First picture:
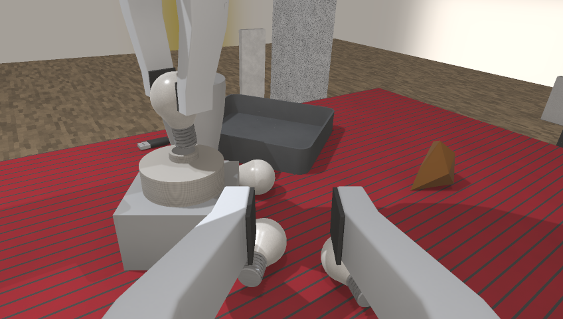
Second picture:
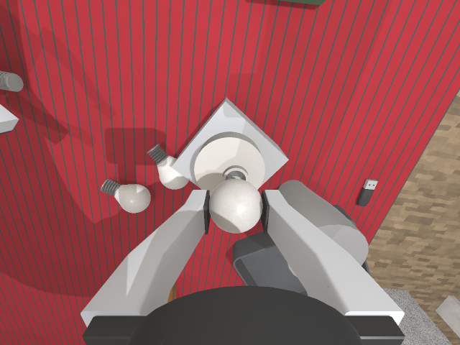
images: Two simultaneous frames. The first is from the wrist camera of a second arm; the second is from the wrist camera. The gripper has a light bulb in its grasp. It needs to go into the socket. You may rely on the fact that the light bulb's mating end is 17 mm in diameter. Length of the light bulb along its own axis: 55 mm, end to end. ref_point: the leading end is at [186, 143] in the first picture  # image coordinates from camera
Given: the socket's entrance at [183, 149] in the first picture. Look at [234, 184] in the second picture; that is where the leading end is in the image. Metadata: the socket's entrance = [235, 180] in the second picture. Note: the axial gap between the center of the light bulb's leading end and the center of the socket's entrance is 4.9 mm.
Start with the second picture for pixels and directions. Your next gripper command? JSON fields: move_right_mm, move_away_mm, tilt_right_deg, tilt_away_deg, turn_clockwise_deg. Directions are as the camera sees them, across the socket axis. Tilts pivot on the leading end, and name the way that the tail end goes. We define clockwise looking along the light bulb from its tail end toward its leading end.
{"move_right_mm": 1.4, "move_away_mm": -2.1, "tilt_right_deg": -1, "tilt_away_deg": 7, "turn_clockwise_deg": 0}
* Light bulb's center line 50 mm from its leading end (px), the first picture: [172, 80]
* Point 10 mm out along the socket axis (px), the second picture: [236, 185]
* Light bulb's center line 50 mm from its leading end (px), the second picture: [236, 214]
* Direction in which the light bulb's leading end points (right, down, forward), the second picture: [0.00, -0.30, 0.95]
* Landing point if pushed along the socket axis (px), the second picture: [234, 182]
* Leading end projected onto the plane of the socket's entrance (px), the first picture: [187, 149]
